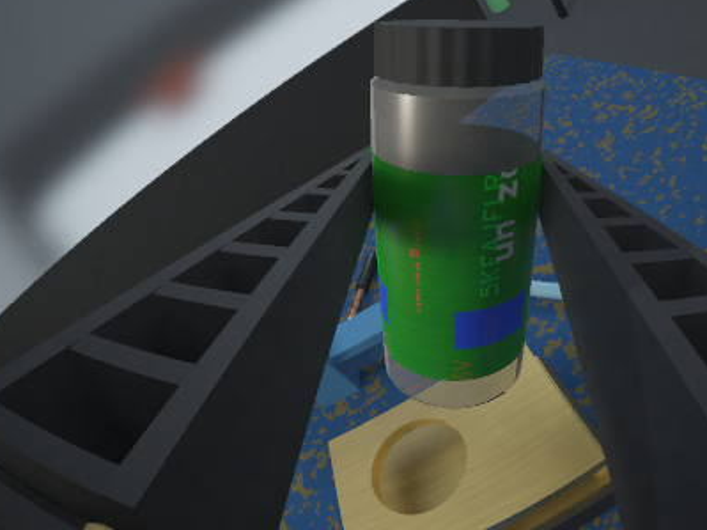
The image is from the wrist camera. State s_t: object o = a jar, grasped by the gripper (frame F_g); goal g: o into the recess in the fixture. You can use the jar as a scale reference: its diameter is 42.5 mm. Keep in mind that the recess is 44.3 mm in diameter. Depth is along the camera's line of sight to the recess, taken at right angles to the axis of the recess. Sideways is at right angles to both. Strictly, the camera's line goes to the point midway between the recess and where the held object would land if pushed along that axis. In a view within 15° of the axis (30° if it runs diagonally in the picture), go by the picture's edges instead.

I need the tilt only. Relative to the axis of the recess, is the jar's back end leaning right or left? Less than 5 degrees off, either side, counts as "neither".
right
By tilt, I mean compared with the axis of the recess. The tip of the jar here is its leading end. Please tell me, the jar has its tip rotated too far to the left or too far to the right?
Too far to the left.
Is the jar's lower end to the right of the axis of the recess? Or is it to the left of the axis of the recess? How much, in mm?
right, 37.6 mm
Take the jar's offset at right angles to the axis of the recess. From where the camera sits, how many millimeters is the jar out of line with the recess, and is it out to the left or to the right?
37.6 mm, to the right
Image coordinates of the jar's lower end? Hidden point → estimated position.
[453, 363]
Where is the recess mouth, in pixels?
[416, 465]
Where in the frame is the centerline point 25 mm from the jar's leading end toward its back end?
[454, 302]
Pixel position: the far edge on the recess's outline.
[387, 438]
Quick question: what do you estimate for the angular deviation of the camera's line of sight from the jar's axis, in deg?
46.3 degrees
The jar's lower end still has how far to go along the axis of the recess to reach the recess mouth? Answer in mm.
44.9 mm
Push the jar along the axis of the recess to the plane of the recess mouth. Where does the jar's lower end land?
[511, 417]
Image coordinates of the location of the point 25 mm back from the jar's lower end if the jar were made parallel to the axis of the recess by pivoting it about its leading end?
[411, 320]
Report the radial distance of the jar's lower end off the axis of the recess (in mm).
42.8 mm
